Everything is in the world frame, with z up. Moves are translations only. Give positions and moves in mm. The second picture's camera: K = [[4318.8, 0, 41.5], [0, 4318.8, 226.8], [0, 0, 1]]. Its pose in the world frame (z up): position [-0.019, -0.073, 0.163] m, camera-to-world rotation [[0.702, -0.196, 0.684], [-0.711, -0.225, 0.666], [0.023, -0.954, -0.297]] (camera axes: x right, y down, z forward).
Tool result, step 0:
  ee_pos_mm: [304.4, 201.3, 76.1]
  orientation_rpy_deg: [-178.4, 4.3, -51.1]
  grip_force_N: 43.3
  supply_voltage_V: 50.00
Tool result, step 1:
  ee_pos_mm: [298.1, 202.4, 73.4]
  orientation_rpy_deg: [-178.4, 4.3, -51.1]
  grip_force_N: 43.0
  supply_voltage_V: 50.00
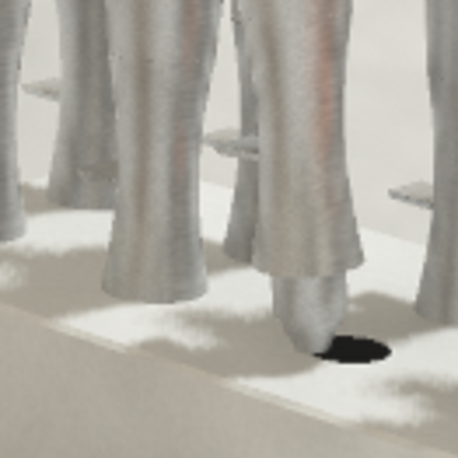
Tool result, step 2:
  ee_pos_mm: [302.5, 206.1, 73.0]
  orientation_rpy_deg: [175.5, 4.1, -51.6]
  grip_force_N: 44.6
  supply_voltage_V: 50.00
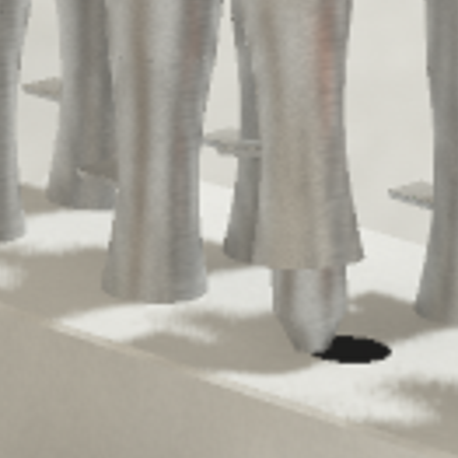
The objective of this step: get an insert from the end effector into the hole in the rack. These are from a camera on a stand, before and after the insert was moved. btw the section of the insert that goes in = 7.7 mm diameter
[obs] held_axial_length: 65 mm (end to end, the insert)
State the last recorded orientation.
[175.5, 4.1, -51.6]
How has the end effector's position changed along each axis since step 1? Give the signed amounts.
[4.4, 3.7, -0.4]
